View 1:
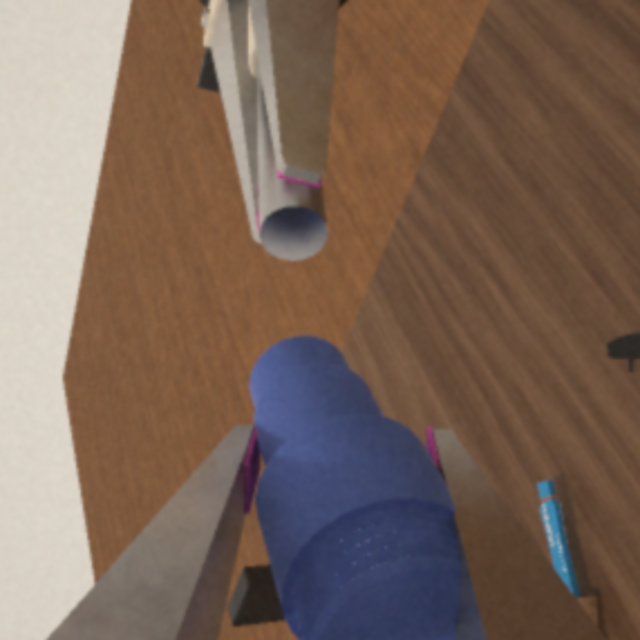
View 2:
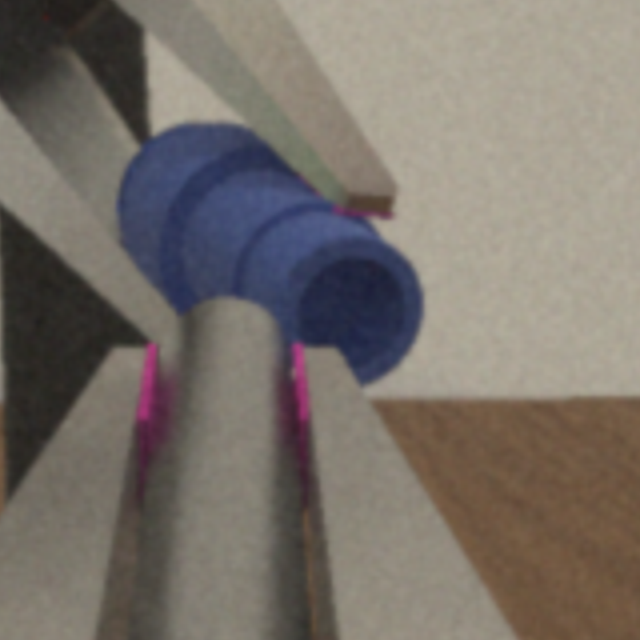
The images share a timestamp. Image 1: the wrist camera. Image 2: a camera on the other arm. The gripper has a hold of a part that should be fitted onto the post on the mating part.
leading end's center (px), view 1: [299, 379]
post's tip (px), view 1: [293, 233]
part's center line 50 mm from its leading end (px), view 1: [384, 585]
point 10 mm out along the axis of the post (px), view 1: [296, 270]
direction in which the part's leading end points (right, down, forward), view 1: [-0.25, -0.45, 0.86]
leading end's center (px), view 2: [351, 313]
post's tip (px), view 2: [226, 360]
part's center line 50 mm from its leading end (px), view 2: [213, 214]
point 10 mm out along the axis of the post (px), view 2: [226, 320]
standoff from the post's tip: 22 mm
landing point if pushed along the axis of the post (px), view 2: [367, 399]
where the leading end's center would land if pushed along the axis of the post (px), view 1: [293, 292]
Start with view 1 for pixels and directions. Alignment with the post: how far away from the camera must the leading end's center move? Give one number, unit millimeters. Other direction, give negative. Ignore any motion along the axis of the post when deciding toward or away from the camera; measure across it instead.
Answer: -13
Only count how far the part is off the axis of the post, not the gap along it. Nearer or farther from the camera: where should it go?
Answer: nearer
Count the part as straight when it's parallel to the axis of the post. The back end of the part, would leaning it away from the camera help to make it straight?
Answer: Yes
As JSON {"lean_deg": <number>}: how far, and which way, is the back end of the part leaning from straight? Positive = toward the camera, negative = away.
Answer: {"lean_deg": 15.2}
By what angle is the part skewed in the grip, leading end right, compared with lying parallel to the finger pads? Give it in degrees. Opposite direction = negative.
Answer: -15.4
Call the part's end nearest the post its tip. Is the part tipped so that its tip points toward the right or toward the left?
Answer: Its tip points toward the left.
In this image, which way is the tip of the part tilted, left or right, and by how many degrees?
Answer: Left, 10.1 degrees
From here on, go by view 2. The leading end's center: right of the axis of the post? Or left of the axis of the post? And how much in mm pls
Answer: right, 12 mm
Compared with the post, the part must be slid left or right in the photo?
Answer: Left
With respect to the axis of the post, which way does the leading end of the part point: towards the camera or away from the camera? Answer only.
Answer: towards
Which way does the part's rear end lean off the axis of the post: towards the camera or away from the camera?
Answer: away
